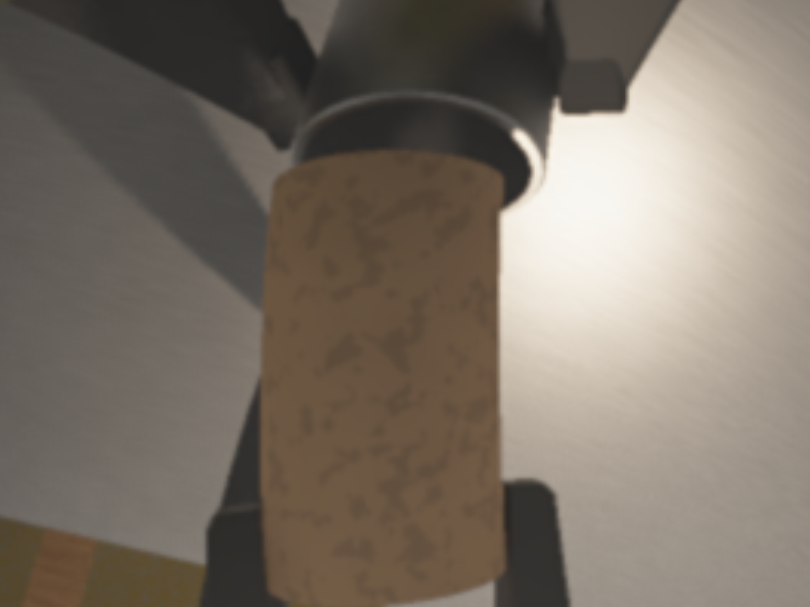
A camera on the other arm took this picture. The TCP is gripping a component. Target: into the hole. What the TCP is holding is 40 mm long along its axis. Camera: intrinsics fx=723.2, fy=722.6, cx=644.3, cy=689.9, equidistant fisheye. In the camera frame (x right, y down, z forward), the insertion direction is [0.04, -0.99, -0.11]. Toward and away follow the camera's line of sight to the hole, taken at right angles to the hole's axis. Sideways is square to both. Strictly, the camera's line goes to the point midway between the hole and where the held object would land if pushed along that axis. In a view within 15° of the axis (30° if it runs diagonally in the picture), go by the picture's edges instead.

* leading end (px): [387, 183]
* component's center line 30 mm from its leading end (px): [381, 478]
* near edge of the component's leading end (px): [396, 150]
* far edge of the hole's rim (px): [404, 225]
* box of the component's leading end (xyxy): [273, 150, 502, 208]
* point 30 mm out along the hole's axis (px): [379, 444]
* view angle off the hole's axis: 56.4°
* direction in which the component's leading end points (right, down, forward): [0.05, -0.91, -0.41]
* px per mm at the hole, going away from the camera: 5.1
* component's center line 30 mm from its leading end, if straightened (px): [348, 477]
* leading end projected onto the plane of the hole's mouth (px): [393, 154]
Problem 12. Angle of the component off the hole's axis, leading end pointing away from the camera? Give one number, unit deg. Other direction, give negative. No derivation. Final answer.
-17.3
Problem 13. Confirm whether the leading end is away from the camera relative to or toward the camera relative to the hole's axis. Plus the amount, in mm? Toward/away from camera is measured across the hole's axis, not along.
toward, 3 mm
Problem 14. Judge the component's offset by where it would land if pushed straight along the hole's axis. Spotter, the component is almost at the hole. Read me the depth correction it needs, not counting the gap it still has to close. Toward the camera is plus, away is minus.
-3 mm
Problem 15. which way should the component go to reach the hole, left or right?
right
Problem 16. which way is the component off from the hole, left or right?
left
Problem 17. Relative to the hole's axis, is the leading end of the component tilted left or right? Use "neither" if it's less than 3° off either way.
left
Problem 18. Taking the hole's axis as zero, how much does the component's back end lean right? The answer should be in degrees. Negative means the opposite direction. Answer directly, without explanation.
+6.2
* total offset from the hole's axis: 4 mm
